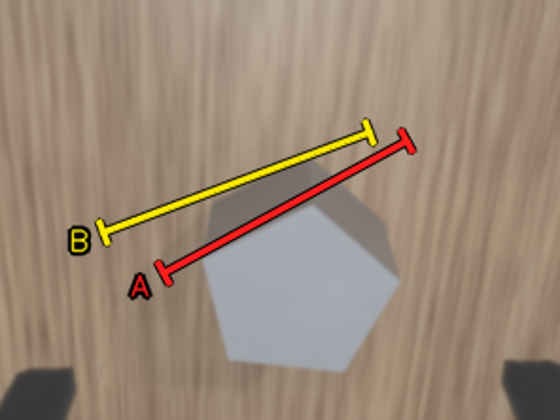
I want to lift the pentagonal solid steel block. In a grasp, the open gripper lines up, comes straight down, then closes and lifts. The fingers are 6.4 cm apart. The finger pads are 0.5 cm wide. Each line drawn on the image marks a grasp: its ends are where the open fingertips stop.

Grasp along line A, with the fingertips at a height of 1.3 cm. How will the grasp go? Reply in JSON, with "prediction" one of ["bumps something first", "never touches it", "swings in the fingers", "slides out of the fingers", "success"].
{"prediction": "success"}
